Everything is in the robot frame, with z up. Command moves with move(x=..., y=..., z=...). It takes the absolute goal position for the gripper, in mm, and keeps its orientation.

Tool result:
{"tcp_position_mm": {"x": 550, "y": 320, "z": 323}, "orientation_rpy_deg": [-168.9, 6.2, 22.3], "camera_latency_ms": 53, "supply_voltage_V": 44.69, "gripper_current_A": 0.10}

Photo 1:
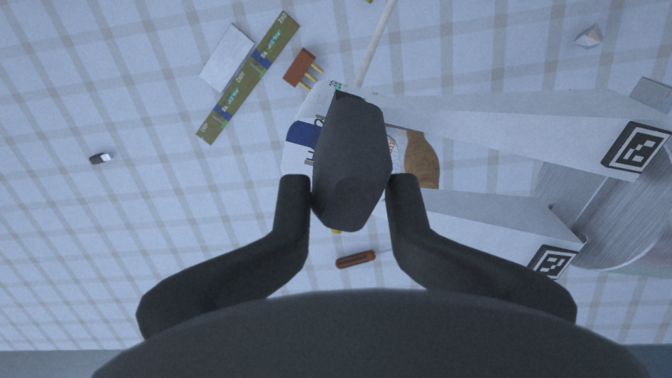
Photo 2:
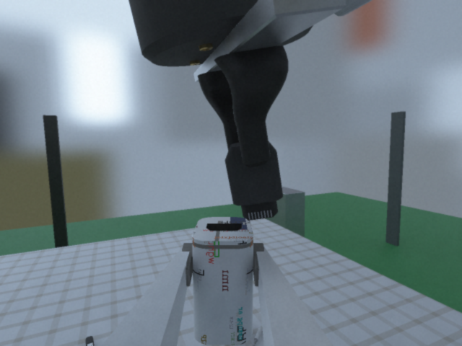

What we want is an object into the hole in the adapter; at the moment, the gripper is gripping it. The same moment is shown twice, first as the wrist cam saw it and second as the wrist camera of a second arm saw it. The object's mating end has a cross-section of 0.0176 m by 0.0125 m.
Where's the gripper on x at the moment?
550
